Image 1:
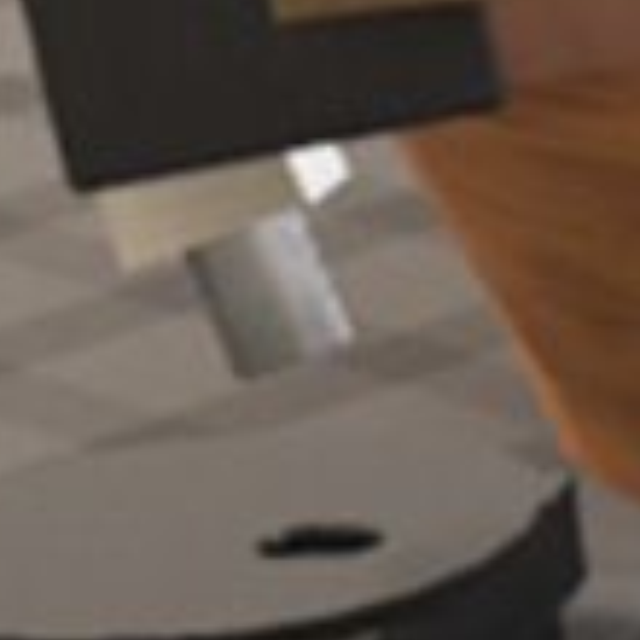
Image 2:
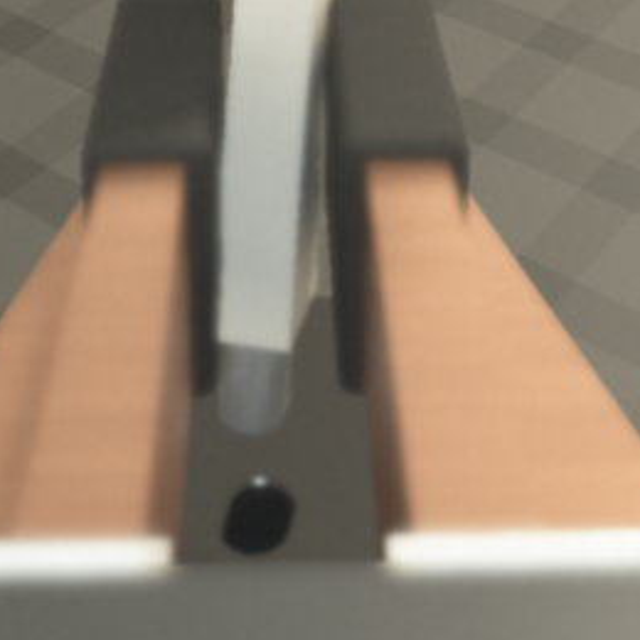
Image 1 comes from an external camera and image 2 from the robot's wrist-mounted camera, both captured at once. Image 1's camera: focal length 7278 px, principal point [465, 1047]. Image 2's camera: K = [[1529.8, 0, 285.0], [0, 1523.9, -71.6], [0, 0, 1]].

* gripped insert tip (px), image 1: [293, 358]
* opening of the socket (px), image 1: [320, 541]
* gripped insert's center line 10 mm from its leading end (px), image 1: [226, 199]
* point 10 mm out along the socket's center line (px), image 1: [295, 378]
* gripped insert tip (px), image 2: [253, 412]
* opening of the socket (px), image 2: [257, 515]
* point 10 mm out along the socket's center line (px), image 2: [252, 423]
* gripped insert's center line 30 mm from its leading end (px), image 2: [283, 46]
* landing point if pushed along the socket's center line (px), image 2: [258, 515]
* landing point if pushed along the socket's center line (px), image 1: [321, 540]

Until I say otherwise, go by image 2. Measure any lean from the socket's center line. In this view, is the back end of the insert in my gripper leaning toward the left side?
No

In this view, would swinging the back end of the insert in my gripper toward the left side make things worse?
No

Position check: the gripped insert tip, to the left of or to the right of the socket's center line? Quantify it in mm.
right, 0.1 mm

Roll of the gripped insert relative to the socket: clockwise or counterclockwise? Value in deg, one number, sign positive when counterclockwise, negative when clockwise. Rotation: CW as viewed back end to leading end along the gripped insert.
1

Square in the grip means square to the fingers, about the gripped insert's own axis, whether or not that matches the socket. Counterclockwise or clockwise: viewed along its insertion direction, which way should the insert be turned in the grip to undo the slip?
It should be turned counterclockwise in the grip.

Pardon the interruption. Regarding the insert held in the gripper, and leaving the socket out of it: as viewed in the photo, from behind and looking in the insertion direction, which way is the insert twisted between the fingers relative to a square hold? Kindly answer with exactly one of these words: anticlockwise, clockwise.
clockwise

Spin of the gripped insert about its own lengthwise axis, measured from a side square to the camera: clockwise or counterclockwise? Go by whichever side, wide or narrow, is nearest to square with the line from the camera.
clockwise

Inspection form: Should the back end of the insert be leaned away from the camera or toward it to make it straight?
The back end should be leaned 15° toward the camera.

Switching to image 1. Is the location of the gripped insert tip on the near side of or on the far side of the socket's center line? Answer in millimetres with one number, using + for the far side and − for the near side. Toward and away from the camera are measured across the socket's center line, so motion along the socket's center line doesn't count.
0.1

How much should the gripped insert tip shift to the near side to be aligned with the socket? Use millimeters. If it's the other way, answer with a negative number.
0.1
